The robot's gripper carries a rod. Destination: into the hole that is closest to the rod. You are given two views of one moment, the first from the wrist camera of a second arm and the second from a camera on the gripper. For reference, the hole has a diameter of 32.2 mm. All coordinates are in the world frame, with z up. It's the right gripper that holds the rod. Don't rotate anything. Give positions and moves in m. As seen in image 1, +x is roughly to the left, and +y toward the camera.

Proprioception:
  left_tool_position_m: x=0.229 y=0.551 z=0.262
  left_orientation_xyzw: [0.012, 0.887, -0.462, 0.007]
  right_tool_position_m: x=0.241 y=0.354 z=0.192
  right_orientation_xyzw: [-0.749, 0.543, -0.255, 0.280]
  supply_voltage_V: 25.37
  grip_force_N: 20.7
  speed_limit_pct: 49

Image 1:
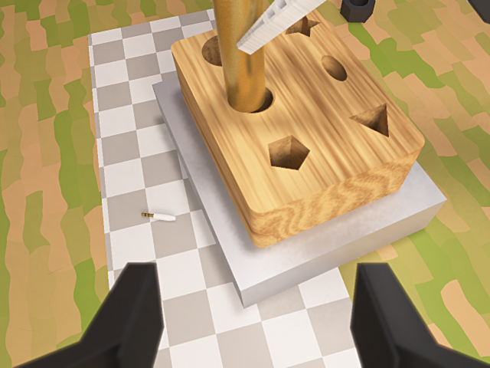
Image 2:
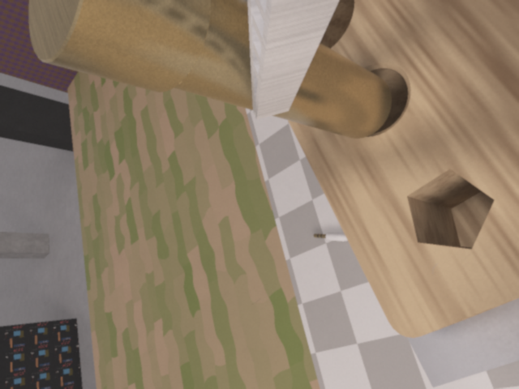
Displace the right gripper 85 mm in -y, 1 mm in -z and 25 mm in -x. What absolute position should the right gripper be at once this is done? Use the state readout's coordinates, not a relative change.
x=0.216 y=0.269 z=0.191
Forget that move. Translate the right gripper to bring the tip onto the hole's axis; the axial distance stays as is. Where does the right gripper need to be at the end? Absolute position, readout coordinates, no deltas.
x=0.235 y=0.352 z=0.192
